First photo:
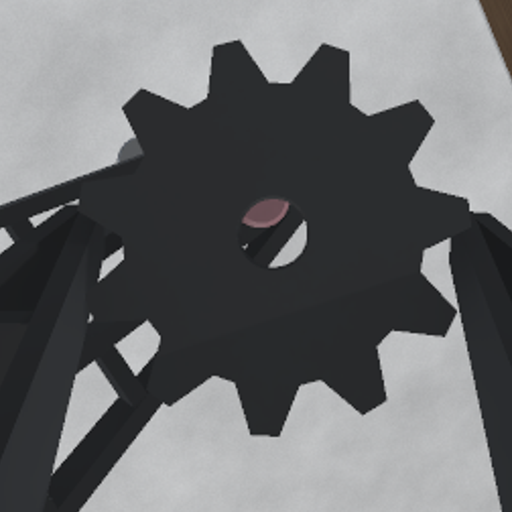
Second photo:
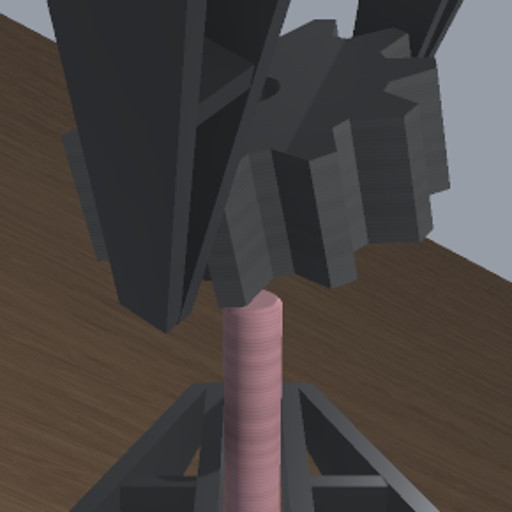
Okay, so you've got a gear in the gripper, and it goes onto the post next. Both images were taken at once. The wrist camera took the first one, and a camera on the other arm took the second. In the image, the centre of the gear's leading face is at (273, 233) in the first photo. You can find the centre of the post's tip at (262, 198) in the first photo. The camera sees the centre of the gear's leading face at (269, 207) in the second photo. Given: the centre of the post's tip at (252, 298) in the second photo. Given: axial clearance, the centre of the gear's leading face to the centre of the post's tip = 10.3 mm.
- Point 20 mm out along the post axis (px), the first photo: (307, 213)
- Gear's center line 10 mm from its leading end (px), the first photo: (273, 232)
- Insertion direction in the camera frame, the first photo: [-0.20, 0.04, 0.98]
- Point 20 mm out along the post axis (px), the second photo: (253, 98)
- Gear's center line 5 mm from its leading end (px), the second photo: (259, 159)
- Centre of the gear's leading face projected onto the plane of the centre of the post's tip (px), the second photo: (268, 308)
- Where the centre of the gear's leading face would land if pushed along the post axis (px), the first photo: (252, 224)
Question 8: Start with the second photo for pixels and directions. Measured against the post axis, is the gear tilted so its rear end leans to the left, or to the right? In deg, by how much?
Left, 10.5 degrees
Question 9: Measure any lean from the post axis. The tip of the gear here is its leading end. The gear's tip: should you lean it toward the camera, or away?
toward
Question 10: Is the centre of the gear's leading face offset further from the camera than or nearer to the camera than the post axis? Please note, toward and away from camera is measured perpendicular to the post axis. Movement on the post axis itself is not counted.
Nearer
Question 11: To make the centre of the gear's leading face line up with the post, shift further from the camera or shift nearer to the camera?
Further
